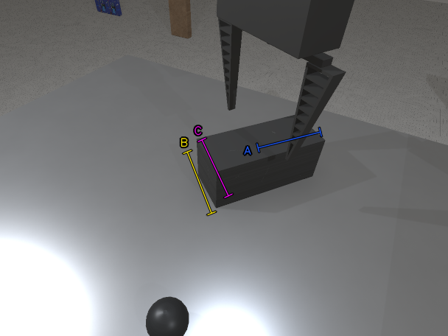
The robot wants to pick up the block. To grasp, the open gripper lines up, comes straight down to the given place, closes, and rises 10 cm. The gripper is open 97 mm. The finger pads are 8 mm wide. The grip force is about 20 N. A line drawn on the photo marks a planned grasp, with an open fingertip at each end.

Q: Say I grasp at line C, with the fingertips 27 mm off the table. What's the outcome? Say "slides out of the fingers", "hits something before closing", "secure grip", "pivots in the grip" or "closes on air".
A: secure grip
